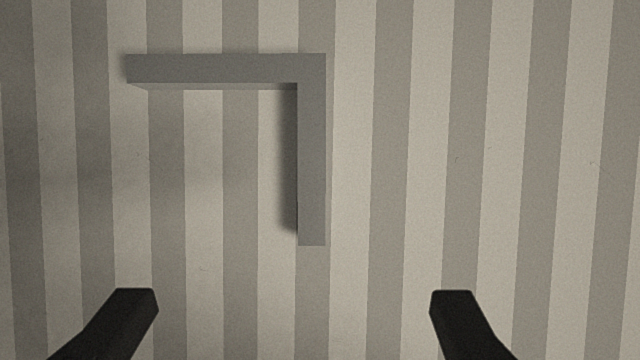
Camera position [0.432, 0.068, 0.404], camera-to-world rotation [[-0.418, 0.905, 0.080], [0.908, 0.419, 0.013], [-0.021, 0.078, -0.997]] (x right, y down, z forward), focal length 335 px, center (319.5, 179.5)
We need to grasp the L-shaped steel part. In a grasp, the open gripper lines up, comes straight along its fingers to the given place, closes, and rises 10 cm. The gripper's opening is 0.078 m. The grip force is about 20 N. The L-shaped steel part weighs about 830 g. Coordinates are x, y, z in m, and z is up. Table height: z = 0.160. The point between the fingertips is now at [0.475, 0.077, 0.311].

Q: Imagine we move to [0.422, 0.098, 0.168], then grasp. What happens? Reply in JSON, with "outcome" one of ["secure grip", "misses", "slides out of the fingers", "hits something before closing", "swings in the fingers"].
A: {"outcome": "hits something before closing"}

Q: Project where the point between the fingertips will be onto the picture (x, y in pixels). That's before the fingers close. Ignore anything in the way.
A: [372, 158]

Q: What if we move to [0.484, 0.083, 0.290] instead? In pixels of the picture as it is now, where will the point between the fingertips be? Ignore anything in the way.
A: [303, 304]

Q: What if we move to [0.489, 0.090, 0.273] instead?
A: [319, 303]

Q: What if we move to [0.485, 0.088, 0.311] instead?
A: [312, 348]

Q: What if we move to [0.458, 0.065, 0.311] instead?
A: [279, 233]

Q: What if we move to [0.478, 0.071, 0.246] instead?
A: [293, 243]

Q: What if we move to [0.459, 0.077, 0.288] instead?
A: [316, 233]
